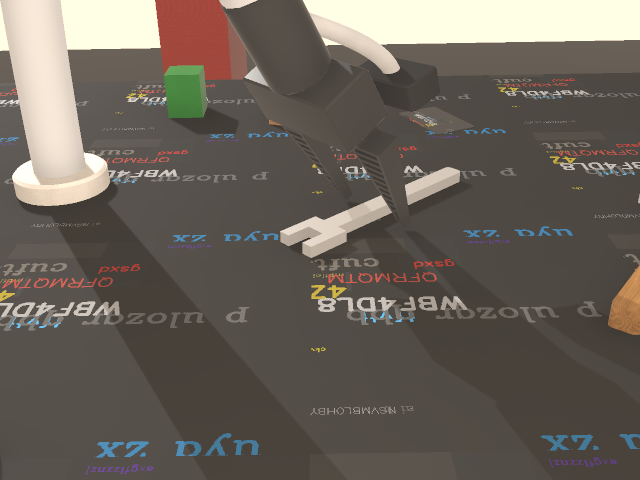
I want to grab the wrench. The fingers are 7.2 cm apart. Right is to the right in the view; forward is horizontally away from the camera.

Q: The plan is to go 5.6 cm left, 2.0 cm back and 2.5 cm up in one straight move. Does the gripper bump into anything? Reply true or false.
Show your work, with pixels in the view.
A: Path of the gripper's tip: (375, 209) to (312, 194)
Height above the table: 0.5 cm to 3.0 cm
Nothing is in the way.
Answer: false
